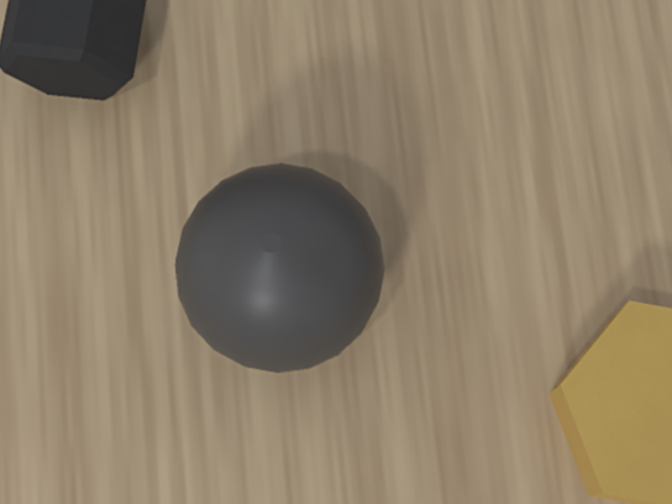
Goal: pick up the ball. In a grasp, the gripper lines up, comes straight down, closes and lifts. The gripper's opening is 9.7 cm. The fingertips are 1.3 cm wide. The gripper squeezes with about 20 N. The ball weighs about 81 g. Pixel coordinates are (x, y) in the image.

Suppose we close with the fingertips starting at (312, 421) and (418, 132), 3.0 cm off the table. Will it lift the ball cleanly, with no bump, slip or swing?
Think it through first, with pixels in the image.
Way in: clear.
The fingers overlap it by 2.7 cm from their tips.
They only catch its edge, so the first finger pushes it aside.
Answer: No
